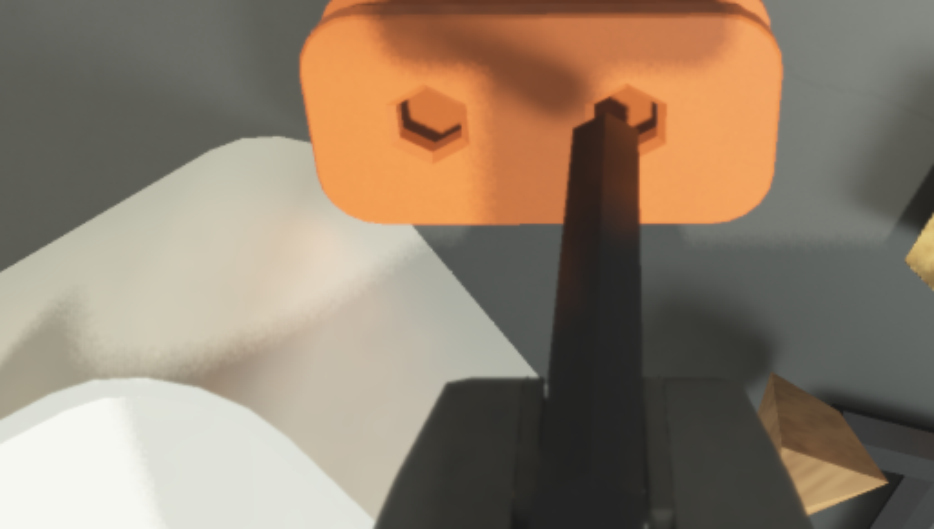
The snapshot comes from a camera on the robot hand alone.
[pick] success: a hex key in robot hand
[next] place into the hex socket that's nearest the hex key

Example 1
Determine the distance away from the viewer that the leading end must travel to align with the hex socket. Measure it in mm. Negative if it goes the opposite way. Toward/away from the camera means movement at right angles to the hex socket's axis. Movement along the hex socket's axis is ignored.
1.2
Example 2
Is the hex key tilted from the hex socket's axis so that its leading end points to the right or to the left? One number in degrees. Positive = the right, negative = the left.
1
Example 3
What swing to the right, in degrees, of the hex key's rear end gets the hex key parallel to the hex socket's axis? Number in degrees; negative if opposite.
1
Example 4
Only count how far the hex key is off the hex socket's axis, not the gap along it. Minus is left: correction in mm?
2.5 mm
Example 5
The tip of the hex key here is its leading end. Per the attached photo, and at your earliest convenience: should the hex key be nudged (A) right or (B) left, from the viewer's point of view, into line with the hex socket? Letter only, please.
A
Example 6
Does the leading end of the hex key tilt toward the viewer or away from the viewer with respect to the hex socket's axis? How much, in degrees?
away, 1°
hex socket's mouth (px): [625, 124]
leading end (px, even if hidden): [605, 143]
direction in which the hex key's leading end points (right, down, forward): [0.03, -0.49, 0.87]
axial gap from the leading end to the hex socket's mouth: 6.6 mm
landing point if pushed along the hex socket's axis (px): [605, 116]
